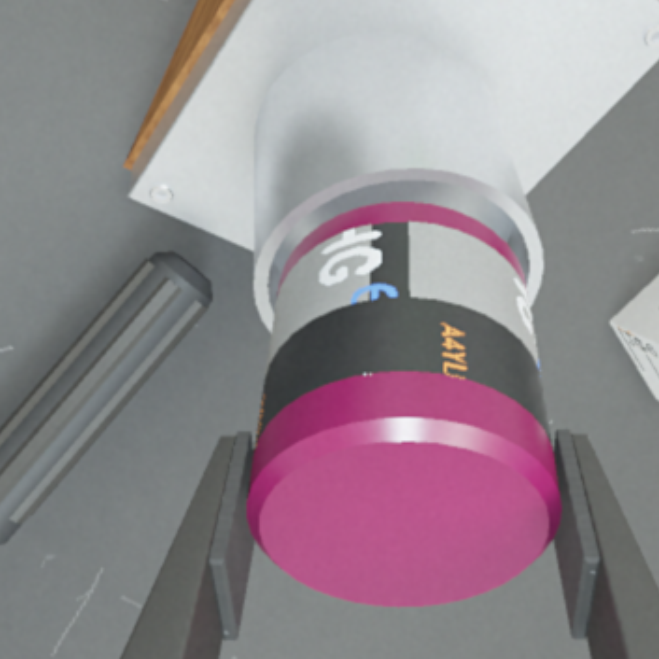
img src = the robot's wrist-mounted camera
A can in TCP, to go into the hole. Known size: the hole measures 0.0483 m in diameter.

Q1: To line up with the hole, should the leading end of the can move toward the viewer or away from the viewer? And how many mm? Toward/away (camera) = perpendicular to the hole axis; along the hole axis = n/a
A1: away, 1.2 mm
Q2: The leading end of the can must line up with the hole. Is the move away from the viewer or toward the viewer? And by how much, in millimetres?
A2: away, 1.2 mm
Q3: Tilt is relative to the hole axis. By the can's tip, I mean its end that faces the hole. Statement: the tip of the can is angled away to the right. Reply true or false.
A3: true
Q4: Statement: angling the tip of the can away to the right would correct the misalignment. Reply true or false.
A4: false
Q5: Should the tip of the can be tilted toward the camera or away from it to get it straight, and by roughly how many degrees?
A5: Toward the camera, 4.2°
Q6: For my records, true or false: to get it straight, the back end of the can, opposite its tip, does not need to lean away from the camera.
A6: False
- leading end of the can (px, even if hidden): (402, 295)
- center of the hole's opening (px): (400, 285)
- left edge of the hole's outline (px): (270, 306)
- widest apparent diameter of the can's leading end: 223 px
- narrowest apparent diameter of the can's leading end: 167 px
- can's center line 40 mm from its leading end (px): (403, 475)
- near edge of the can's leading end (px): (388, 205)
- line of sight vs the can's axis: 41.4°
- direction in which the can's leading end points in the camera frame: [0.00, -0.68, 0.73]
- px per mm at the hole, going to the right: 5.4
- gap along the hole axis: 3.8 mm
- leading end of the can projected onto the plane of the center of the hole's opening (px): (400, 281)
